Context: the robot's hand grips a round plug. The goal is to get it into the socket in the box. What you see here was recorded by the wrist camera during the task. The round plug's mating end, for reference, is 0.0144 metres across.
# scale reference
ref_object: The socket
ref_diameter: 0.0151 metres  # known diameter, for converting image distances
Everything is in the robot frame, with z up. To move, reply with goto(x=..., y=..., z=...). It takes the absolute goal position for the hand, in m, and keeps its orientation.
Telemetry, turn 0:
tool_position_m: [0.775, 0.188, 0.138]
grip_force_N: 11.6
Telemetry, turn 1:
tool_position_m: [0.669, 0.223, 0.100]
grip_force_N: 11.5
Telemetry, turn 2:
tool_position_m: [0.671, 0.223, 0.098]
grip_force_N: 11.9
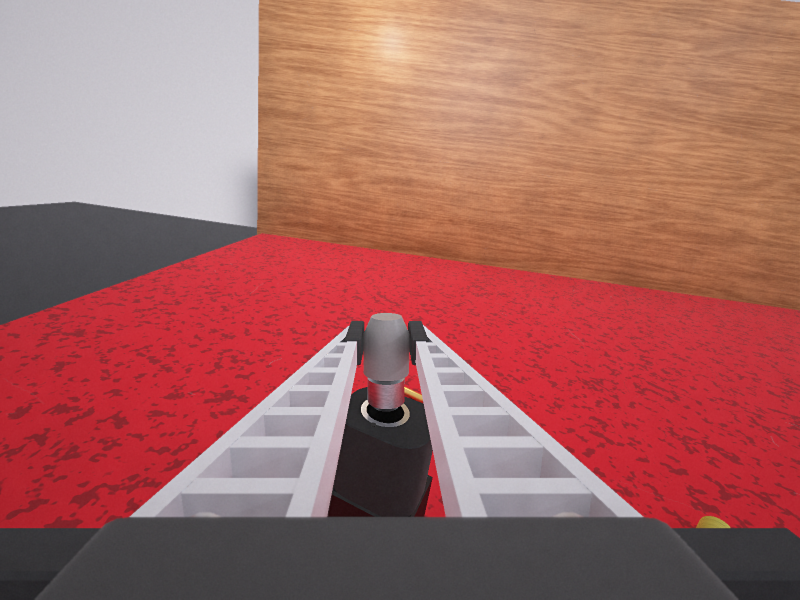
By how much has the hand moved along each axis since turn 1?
[0.002, 0.000, -0.002]
